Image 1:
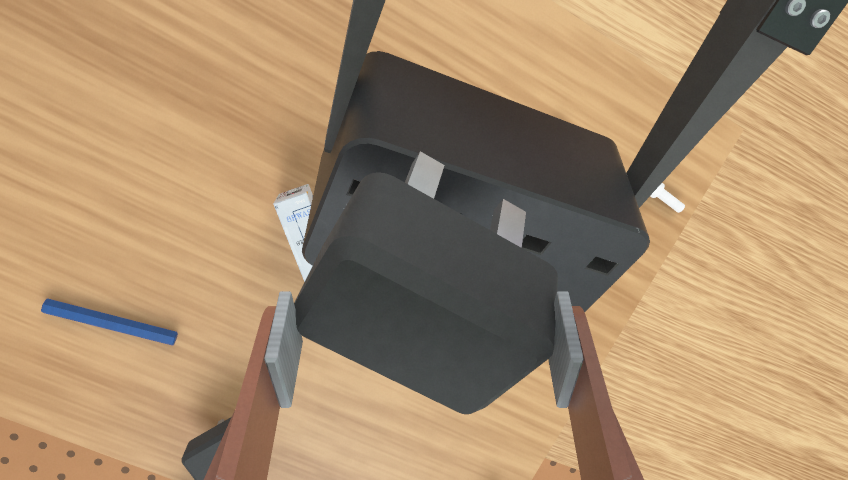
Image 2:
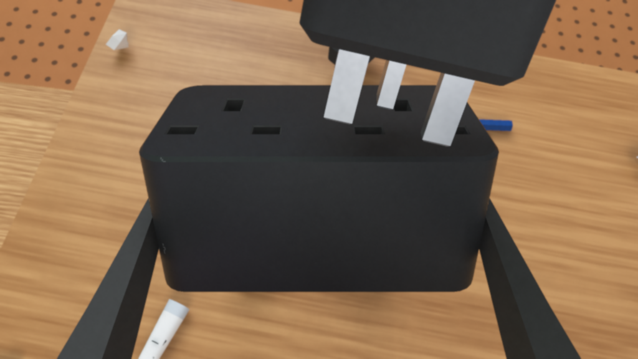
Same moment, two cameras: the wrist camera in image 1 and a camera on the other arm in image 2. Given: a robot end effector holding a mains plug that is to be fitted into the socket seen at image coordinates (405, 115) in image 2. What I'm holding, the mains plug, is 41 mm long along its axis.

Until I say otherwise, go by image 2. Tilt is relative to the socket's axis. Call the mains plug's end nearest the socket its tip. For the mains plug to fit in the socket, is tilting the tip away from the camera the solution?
Yes

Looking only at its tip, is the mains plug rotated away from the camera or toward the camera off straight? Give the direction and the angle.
Toward the camera, 3°

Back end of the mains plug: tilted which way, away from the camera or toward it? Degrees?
Away from the camera, 3°

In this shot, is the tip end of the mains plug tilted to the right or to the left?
It's tilted to the left.

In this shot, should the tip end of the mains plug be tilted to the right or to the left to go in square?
It should be tilted to the right.

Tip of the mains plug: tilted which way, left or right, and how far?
11° to the left

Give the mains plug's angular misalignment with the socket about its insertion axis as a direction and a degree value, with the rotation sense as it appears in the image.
clockwise 5 deg

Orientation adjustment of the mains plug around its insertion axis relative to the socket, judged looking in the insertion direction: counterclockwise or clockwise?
counterclockwise

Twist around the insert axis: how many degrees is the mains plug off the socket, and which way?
5°, clockwise

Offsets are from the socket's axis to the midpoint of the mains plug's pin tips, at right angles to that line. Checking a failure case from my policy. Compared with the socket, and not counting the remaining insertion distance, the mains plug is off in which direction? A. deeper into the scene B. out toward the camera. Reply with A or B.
B

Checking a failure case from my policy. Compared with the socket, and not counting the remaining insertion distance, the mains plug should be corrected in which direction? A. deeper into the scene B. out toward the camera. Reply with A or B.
A

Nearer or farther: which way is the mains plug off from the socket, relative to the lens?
Nearer

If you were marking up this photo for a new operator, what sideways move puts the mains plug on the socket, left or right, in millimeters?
Right, 5.2 mm
